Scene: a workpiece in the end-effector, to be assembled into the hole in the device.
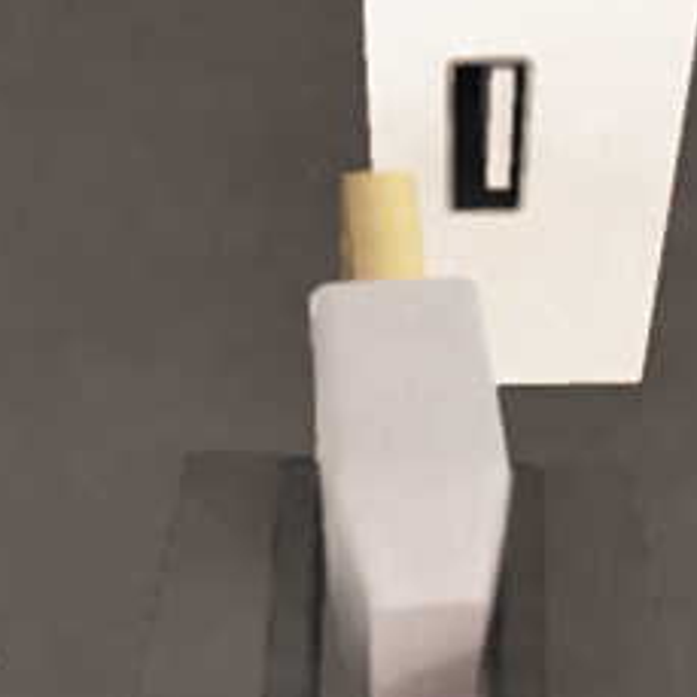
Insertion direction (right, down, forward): [-0.01, -0.80, 0.60]
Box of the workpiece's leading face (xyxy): [339, 167, 412, 305]
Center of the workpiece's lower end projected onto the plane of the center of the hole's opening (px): (376,173)
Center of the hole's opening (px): (487,139)
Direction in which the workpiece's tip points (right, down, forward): [-0.09, -0.81, 0.58]
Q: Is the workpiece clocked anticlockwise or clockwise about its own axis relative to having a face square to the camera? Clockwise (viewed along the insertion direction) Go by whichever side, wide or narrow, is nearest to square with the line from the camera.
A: Clockwise
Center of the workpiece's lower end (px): (376,239)
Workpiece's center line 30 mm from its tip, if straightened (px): (376,626)
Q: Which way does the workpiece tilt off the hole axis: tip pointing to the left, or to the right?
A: Left
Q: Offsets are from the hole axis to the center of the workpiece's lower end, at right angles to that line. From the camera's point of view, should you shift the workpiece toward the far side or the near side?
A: The near side
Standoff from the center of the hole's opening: 6.6 mm
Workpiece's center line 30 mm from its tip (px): (422,631)
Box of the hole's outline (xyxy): [451, 61, 527, 210]
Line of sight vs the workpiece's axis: 44.0°
